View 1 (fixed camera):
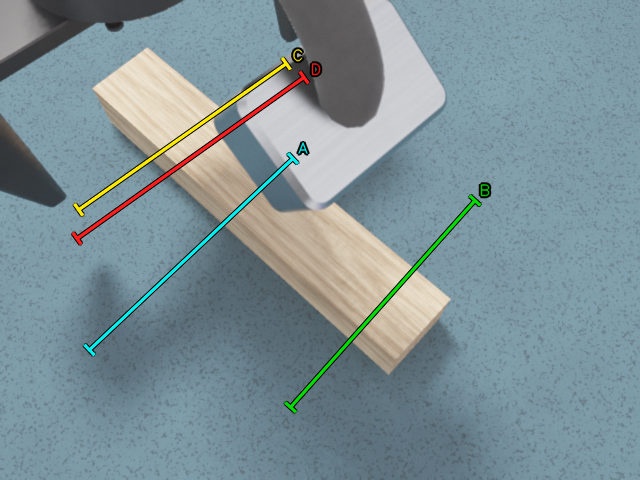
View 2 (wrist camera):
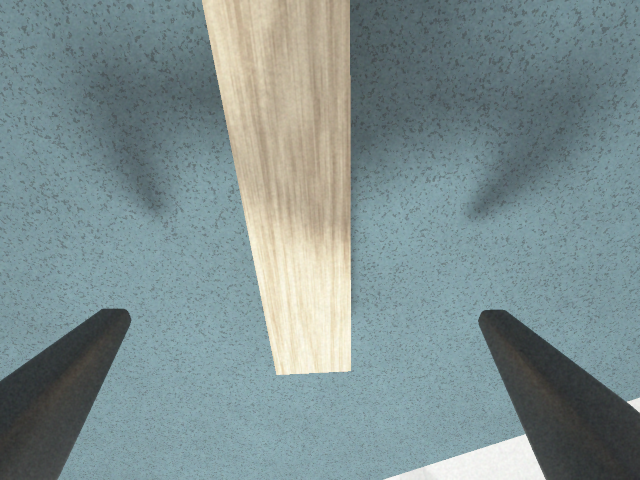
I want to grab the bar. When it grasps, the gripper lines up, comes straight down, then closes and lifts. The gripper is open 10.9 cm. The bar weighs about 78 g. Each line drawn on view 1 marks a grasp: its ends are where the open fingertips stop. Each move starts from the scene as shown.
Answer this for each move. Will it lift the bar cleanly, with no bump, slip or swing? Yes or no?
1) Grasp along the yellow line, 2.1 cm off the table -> Yes
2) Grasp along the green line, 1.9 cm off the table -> Yes
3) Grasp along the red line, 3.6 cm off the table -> No
